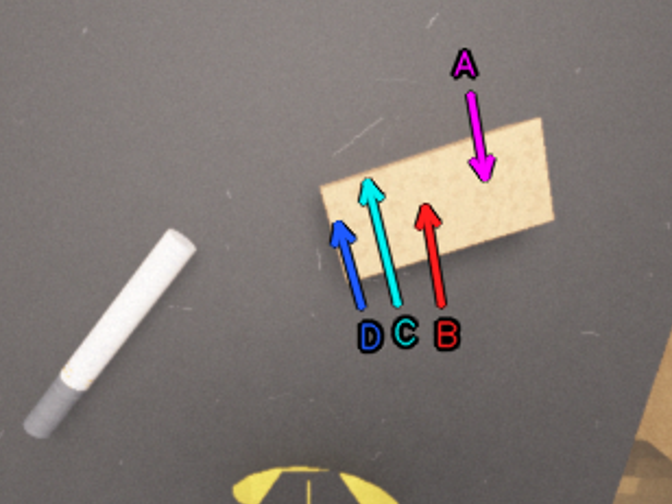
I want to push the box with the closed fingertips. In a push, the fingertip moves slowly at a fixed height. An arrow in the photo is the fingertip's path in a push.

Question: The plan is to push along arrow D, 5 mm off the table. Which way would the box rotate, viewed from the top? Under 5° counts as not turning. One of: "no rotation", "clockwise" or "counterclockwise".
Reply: clockwise
